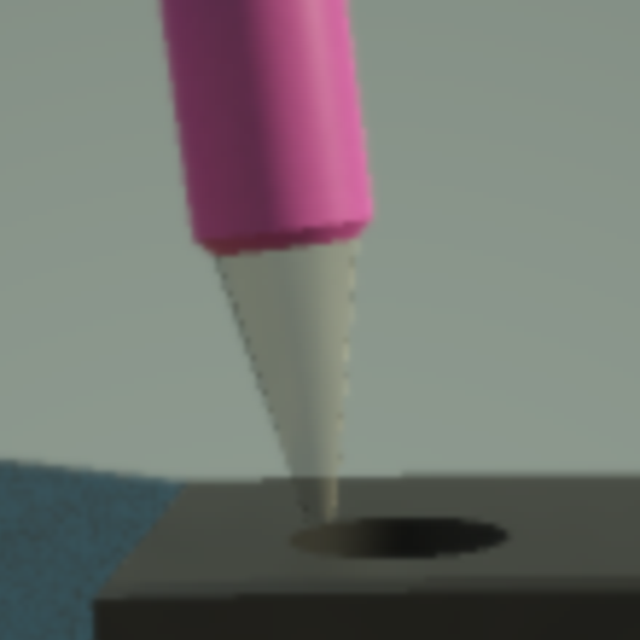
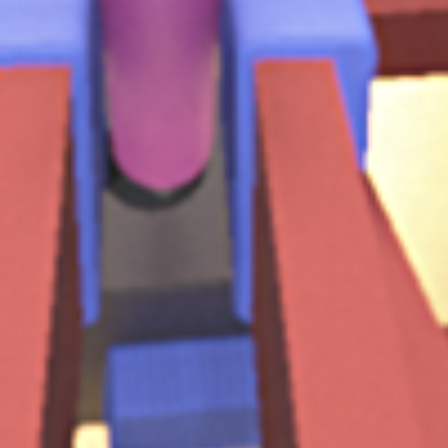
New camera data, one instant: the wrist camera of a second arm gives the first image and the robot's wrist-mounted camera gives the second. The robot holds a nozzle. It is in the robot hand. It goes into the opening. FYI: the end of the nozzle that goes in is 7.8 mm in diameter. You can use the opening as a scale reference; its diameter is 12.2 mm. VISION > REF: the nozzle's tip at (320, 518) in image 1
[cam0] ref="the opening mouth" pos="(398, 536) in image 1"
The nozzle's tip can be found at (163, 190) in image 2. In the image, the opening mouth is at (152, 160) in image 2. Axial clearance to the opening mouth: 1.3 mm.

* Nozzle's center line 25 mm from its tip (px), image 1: (261, 65)
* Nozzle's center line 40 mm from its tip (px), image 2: (161, 46)
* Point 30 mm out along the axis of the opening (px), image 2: (147, 30)
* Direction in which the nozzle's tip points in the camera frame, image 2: [0.12, 0.40, 0.91]
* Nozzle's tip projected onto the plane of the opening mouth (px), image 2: (163, 194)
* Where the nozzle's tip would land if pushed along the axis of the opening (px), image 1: (321, 540)
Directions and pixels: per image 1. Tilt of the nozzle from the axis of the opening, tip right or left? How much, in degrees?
Right, 5°
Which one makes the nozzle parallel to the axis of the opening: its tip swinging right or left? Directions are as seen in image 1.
Left
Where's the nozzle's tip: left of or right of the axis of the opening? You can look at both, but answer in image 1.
Left
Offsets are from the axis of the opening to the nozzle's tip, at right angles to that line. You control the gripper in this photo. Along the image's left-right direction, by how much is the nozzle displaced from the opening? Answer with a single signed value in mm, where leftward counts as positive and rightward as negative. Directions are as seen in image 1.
+4 mm
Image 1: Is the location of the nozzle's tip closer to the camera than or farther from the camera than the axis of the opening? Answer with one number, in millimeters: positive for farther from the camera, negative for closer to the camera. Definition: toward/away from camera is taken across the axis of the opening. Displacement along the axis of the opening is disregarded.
-1
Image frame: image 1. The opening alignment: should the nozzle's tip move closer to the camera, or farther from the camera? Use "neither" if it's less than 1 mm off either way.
neither
